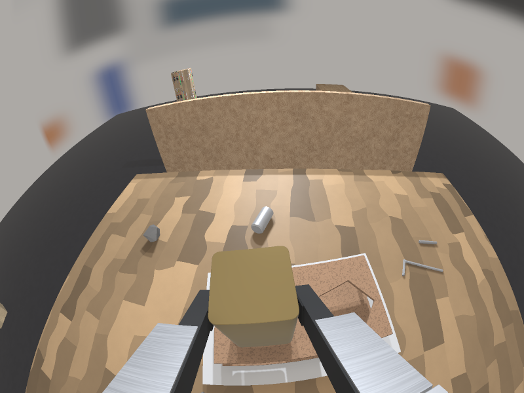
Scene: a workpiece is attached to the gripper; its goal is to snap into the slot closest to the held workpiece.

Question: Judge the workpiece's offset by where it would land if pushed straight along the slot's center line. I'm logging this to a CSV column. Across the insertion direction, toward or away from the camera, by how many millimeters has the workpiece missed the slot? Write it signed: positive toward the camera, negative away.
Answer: 2
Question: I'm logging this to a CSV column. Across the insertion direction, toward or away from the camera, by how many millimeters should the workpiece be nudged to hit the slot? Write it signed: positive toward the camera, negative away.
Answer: -2
